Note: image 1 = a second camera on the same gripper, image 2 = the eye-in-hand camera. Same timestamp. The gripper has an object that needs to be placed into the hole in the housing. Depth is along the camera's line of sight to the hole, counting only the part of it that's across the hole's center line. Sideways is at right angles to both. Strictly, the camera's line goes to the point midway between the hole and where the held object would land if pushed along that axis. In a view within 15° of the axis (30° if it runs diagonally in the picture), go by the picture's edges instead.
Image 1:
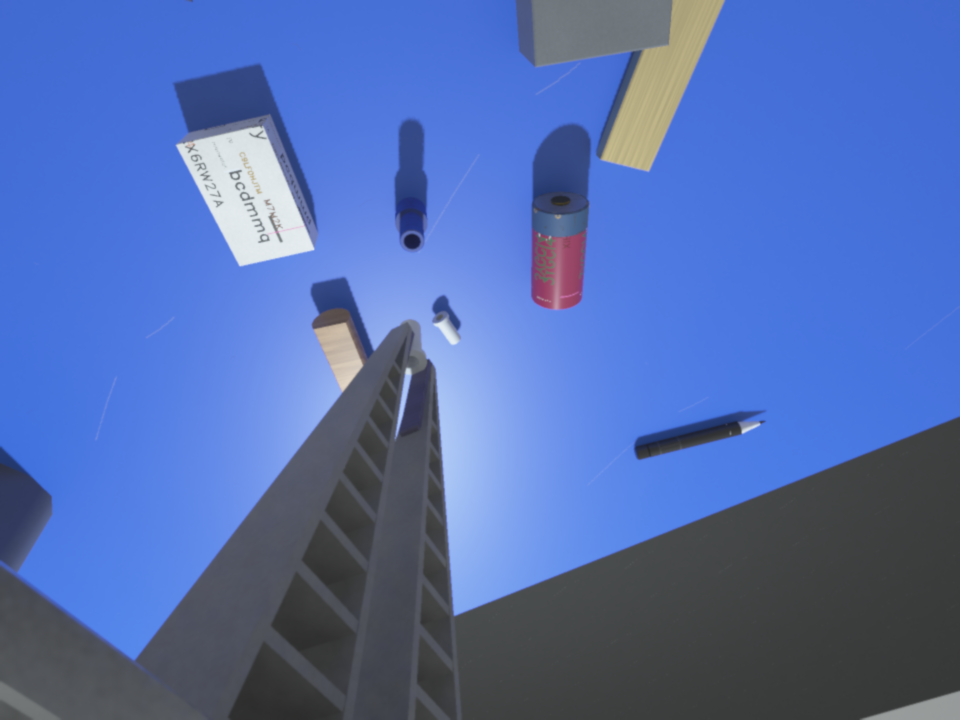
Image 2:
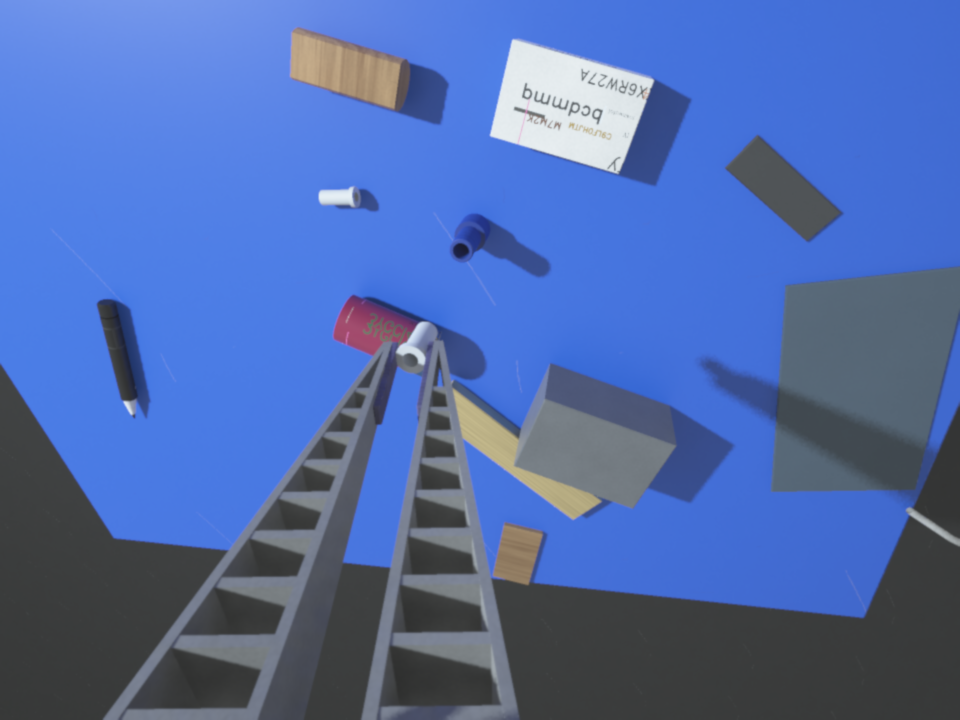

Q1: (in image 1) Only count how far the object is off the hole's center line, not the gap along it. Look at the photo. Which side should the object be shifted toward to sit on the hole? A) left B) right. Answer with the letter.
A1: B
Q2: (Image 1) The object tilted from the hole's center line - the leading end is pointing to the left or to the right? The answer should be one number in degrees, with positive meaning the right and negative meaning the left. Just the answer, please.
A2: 0
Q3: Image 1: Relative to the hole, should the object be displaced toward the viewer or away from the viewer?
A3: Away from the viewer
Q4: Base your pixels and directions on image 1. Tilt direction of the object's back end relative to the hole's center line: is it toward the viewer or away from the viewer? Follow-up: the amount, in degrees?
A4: 0 deg
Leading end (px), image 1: (409, 328)
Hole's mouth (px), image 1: (412, 241)
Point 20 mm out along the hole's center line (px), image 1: (413, 264)
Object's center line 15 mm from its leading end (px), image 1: (410, 357)
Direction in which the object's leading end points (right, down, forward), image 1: [-0.12, -0.62, 0.78]
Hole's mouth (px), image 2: (461, 251)
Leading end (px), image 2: (426, 331)
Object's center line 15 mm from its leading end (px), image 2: (412, 355)
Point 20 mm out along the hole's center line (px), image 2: (449, 268)
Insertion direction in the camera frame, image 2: [0.19, -0.52, 0.83]
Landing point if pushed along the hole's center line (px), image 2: (471, 252)
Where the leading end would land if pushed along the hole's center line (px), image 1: (407, 231)
